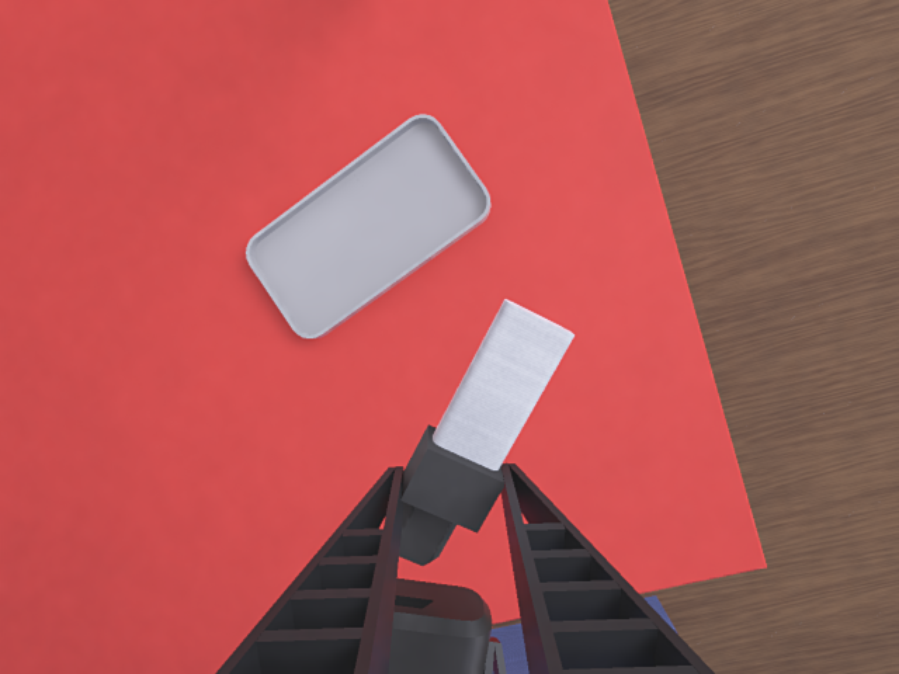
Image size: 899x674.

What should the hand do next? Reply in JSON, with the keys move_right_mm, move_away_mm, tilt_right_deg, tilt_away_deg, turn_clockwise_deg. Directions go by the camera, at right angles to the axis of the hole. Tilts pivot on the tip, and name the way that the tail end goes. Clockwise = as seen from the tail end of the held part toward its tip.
{"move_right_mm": 0.2, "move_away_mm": -5.7, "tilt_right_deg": -17, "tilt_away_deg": 6, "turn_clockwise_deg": 2}

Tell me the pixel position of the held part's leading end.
(408, 556)

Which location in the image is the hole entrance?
(402, 601)

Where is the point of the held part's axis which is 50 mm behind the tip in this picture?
(502, 384)

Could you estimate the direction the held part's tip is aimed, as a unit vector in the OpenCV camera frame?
[-0.45, 0.87, 0.19]

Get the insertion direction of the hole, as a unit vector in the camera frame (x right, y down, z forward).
[-0.16, 0.98, 0.10]

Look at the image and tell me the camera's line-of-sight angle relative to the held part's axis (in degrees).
56.5°

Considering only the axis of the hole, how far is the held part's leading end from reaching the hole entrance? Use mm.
8.0 mm

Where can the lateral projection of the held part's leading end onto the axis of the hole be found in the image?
(407, 569)

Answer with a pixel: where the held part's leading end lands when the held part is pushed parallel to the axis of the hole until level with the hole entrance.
(403, 587)
